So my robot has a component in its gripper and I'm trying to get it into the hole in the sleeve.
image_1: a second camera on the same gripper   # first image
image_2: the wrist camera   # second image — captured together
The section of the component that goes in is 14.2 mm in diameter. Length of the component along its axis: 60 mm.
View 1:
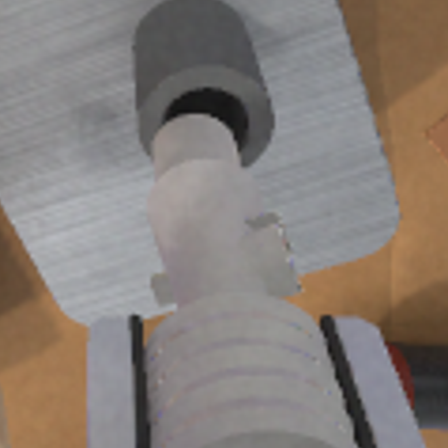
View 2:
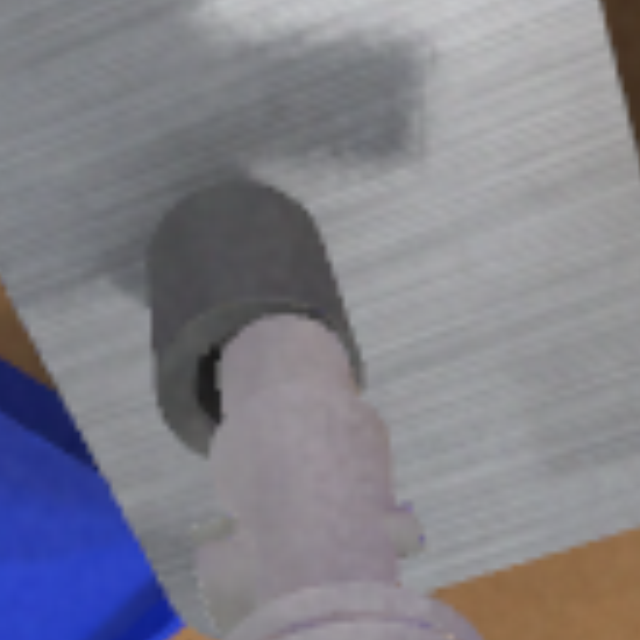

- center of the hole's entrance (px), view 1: (206,126)
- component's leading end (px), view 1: (193,147)
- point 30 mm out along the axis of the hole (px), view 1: (230,253)
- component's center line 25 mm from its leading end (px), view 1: (213,252)
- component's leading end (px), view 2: (282,367)
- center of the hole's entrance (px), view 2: (260,387)
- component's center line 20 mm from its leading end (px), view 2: (306,489)
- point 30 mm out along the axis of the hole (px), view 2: (299,585)
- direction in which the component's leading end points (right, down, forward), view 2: [0.00, -0.44, 0.90]
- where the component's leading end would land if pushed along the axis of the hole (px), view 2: (281,361)
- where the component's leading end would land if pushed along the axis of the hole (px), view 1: (192,143)

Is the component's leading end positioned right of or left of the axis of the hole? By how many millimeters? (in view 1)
3 mm left

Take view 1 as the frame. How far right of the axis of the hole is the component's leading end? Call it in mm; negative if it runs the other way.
-3

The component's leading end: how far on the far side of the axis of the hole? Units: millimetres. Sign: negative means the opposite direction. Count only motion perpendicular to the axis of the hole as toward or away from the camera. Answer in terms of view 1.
3

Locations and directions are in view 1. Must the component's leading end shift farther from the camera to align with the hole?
no
